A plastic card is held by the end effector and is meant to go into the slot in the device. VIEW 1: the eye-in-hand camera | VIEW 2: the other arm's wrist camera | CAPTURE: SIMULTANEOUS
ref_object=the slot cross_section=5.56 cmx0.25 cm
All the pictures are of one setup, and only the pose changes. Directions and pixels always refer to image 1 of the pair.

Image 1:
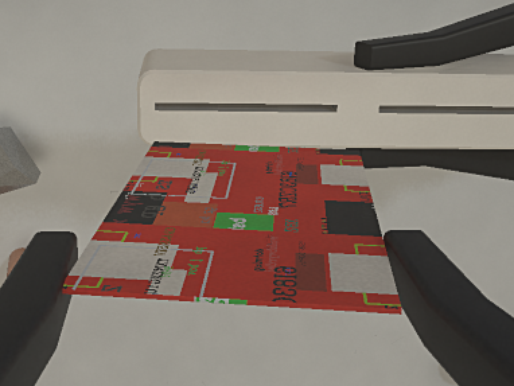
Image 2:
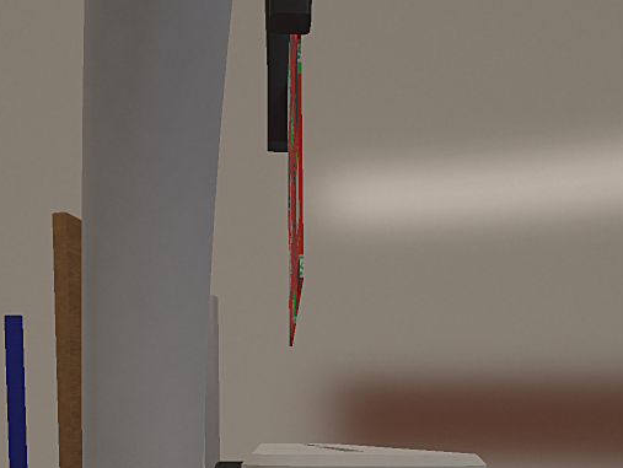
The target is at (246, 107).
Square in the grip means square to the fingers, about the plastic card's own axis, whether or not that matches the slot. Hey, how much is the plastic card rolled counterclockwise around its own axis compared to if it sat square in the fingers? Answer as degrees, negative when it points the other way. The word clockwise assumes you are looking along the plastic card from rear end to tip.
0

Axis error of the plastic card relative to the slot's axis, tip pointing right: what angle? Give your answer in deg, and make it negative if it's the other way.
8

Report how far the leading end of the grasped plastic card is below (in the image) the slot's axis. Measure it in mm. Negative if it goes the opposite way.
2.8

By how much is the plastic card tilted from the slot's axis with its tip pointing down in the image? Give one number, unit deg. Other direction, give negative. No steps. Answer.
0

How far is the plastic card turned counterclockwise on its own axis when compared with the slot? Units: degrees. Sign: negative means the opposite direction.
0

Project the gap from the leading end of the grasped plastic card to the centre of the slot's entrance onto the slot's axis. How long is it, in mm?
32.7 mm

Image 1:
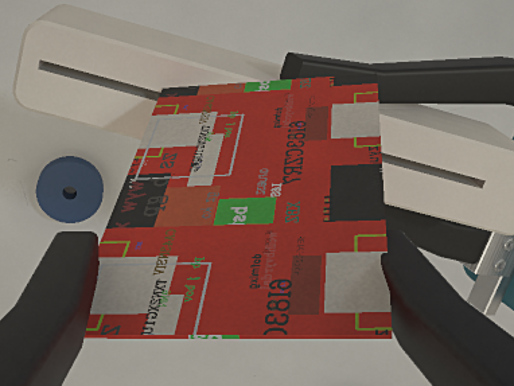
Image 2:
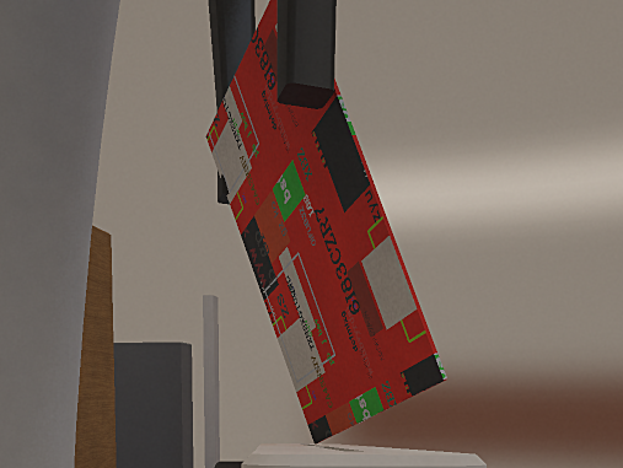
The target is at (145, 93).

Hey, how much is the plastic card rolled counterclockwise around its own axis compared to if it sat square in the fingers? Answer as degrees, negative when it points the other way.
10

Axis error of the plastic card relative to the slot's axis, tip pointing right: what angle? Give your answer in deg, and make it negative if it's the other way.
11

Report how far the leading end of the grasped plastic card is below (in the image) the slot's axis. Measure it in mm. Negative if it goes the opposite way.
-3.8

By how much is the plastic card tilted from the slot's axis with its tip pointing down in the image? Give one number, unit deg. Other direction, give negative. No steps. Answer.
-17

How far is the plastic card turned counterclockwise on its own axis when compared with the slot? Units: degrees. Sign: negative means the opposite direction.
24

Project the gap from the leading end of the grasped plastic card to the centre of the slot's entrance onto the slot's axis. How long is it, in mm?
6.2 mm

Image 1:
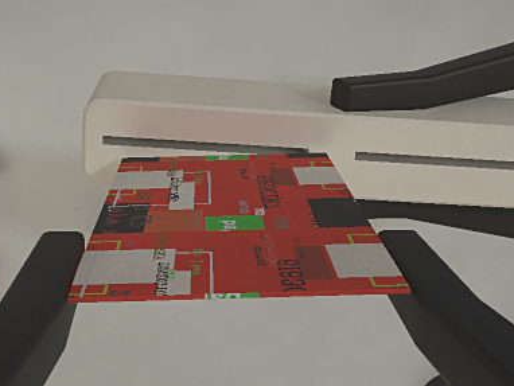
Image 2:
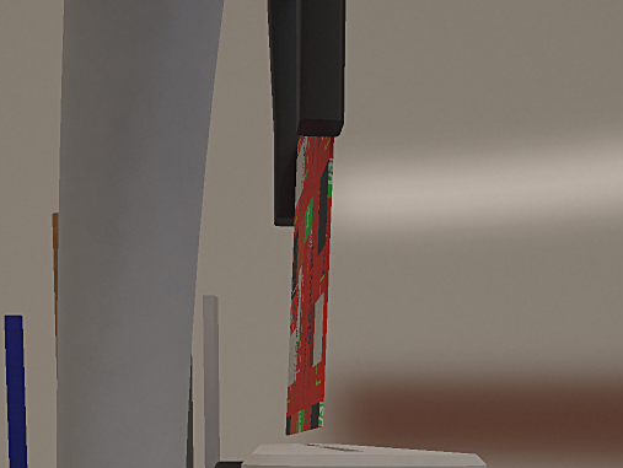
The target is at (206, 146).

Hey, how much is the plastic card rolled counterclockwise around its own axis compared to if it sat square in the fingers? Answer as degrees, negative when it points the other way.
2

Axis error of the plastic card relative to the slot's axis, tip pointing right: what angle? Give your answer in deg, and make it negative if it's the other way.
1

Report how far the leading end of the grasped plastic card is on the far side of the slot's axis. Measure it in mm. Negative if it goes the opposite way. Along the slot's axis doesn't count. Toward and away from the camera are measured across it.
2.6

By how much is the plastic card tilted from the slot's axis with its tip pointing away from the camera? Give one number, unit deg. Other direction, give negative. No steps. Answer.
3

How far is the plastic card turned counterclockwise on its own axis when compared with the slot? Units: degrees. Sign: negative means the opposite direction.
6

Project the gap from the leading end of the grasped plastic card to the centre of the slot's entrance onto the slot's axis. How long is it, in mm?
3.2 mm
